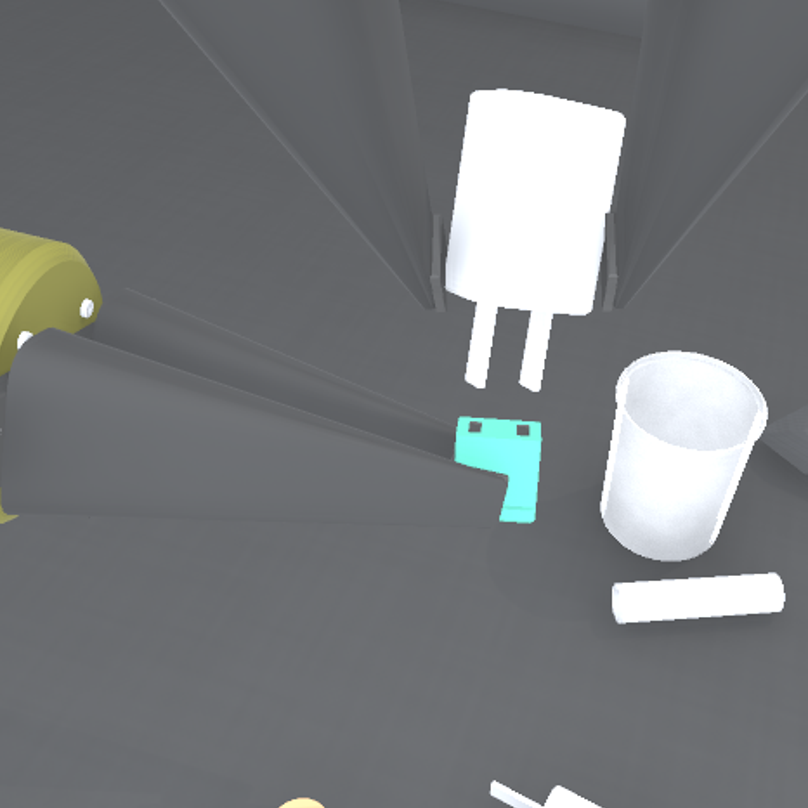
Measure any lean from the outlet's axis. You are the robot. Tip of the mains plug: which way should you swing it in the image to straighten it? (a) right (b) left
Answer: a

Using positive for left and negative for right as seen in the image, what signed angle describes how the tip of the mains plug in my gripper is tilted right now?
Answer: 5°

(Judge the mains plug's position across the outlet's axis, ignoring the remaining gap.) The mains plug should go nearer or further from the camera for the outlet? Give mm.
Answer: Further, 48.1 mm.

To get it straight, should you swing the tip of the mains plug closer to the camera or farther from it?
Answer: farther
